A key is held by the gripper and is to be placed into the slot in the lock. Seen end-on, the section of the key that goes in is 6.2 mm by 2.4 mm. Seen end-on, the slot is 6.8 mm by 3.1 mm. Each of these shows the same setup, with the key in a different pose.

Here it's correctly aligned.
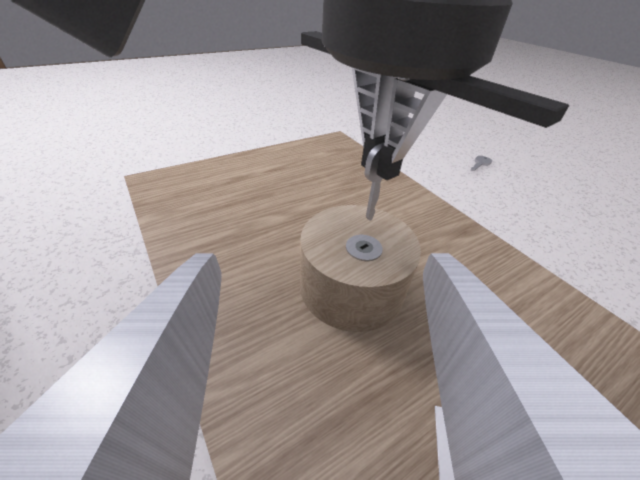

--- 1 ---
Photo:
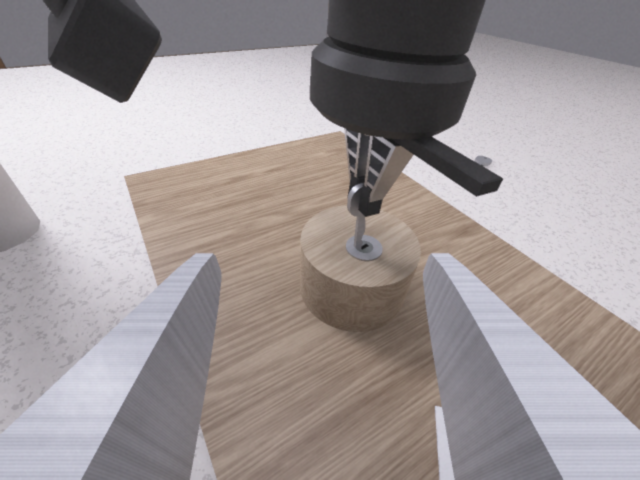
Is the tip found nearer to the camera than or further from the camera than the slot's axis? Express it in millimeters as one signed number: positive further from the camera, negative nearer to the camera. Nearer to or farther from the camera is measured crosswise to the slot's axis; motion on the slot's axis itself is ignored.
-3.7
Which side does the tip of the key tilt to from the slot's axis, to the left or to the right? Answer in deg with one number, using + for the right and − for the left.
3

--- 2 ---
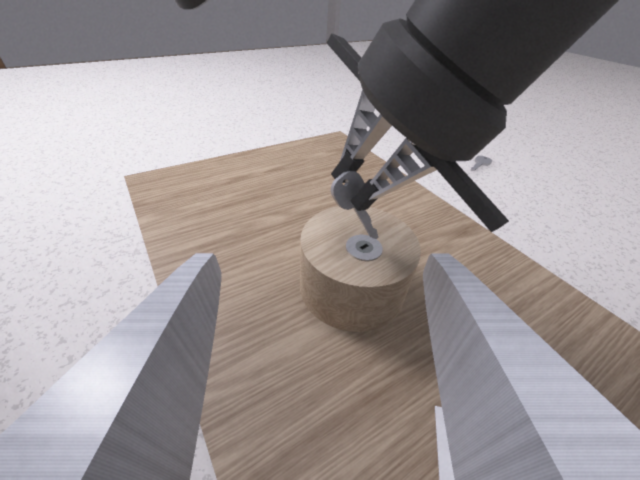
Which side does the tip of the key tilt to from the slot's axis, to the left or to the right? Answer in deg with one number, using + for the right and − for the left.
34

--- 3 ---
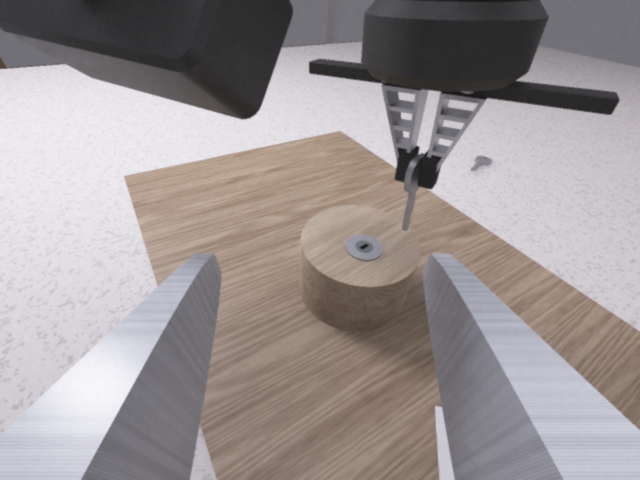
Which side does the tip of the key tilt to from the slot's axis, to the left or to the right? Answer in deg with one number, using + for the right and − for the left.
4

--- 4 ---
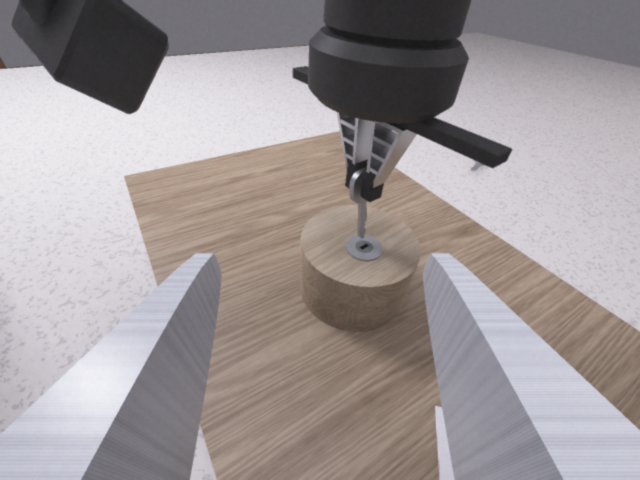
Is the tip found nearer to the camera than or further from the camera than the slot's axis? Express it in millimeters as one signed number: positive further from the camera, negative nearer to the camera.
4.6
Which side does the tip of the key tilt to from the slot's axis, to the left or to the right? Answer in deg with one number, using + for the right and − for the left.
7
